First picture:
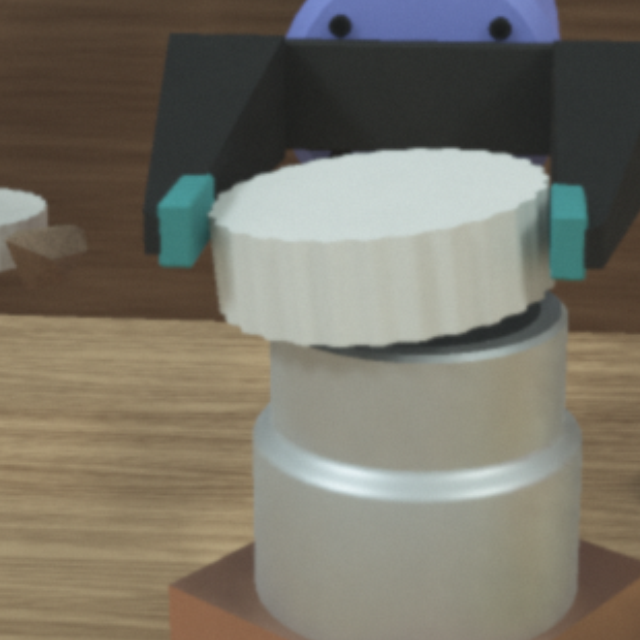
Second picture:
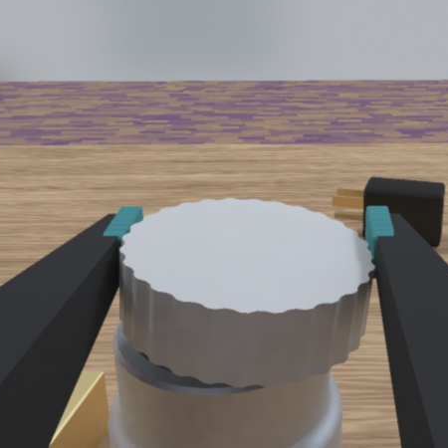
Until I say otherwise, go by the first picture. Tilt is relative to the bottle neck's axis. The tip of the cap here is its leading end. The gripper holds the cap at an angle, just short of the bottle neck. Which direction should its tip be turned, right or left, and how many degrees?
Left, 6 degrees
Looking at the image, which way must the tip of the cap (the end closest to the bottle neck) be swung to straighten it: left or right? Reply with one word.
left
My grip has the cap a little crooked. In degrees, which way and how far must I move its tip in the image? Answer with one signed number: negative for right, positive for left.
6°
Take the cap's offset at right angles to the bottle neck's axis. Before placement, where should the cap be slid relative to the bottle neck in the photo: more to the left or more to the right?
It should be slid more to the right.
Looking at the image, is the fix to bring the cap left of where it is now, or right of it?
The fix is to bring it right.
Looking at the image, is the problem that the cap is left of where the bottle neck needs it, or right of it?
It's left of it.
